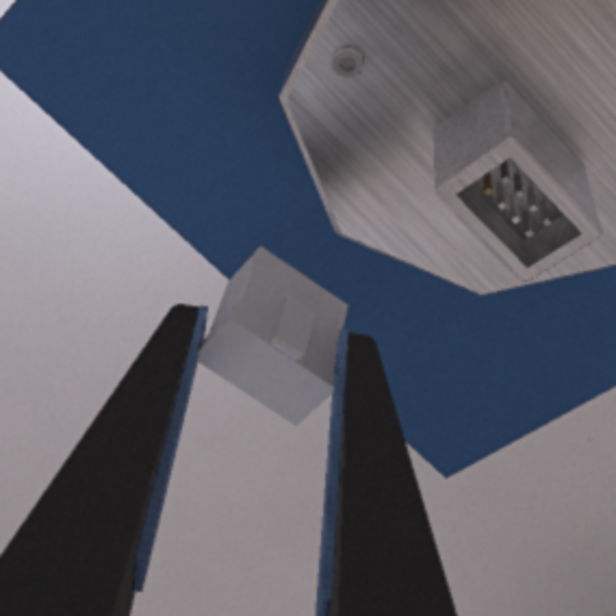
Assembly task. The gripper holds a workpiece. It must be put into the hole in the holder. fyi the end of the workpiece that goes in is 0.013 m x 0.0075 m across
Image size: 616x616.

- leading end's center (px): [287, 292]
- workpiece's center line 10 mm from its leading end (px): [271, 346]
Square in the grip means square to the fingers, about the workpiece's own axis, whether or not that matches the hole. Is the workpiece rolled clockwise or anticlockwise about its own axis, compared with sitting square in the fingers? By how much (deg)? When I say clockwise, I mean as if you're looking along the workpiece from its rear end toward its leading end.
clockwise, 27.1°
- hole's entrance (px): [518, 214]
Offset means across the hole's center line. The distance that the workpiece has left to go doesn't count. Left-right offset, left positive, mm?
27 mm
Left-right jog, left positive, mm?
-27 mm
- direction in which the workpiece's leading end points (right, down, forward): [0.23, -0.51, 0.83]
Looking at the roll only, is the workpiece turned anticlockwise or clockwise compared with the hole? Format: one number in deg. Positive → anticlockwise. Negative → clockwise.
12.1
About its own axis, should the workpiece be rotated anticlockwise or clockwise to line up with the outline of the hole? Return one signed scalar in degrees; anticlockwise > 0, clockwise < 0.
-12.1
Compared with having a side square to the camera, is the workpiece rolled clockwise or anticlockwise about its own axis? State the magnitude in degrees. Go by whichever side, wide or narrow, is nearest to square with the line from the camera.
clockwise, 21.7°
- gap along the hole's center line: 0.1 cm
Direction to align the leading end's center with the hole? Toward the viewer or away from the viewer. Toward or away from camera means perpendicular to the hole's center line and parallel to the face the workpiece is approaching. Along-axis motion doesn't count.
toward
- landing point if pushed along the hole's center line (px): [288, 287]
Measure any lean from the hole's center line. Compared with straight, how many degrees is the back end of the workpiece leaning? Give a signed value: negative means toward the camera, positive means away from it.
+1.8°
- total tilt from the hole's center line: 5.4°
